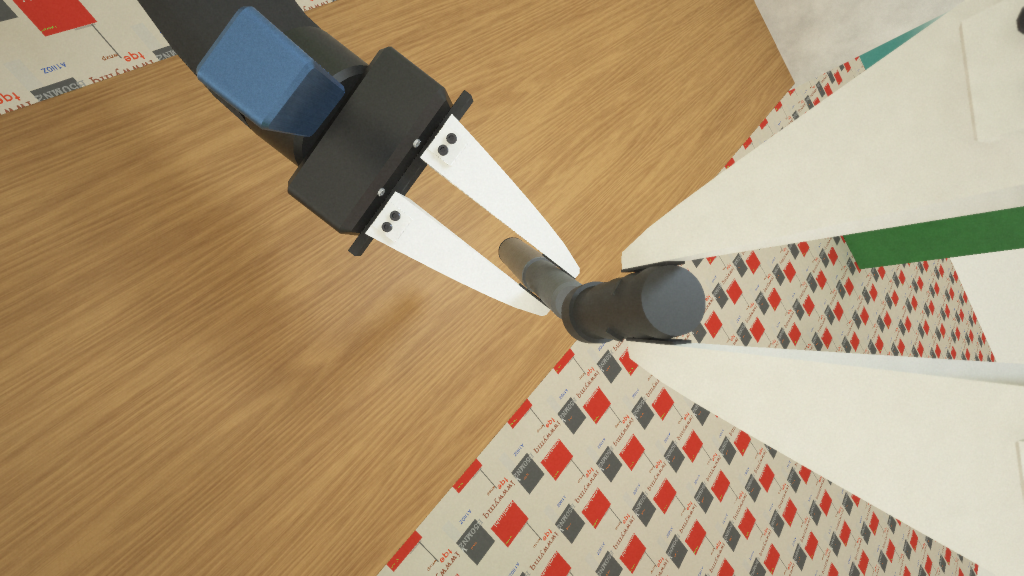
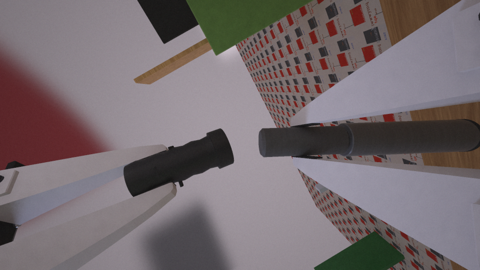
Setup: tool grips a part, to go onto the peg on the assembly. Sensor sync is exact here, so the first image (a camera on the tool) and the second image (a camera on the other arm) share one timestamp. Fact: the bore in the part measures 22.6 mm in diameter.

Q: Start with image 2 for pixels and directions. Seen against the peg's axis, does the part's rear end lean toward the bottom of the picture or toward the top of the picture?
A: Down

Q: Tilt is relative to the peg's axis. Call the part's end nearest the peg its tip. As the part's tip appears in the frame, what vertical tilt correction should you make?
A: Tip tilted down

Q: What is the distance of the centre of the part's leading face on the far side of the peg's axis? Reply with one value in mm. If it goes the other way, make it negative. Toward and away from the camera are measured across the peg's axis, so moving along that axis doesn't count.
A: -2

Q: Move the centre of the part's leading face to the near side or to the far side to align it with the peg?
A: Far side

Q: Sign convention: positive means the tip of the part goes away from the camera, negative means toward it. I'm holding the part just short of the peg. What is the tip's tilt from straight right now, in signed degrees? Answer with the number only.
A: 12.7

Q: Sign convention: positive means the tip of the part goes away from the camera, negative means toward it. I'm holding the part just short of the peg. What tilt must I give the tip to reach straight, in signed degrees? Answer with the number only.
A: -12.7
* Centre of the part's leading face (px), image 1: x=589, y=313
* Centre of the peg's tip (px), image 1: x=571, y=302
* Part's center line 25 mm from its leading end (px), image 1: x=613, y=309
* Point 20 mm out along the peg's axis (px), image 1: x=585, y=313
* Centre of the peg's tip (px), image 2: x=260, y=142
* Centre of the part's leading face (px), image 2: x=226, y=145
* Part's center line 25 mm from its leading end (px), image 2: x=193, y=158
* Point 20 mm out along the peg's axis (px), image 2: x=233, y=143
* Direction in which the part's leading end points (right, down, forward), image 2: [0.91, -0.33, 0.27]
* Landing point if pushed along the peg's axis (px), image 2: x=260, y=144
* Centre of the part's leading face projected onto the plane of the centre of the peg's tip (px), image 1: x=570, y=298

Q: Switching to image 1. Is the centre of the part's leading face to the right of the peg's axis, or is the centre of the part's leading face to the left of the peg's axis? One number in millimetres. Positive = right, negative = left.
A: 0
